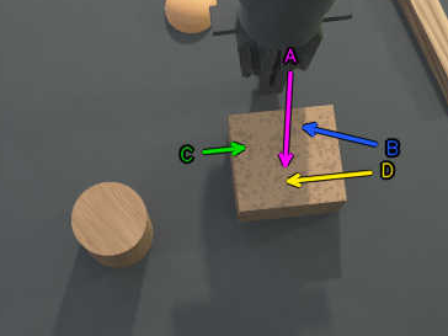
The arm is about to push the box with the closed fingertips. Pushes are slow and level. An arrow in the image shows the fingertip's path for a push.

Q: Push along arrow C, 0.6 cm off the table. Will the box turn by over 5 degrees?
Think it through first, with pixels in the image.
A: The push goes from (204, 152) to (242, 147).
In the image, it goes mostly right.
The center of mass is at (284, 164). Projected to the push's height, it's at (283, 168).
The push's line passes above the center of mass.
Pushing right, above the center of mass, turns it clockwise.
Answer: Yes
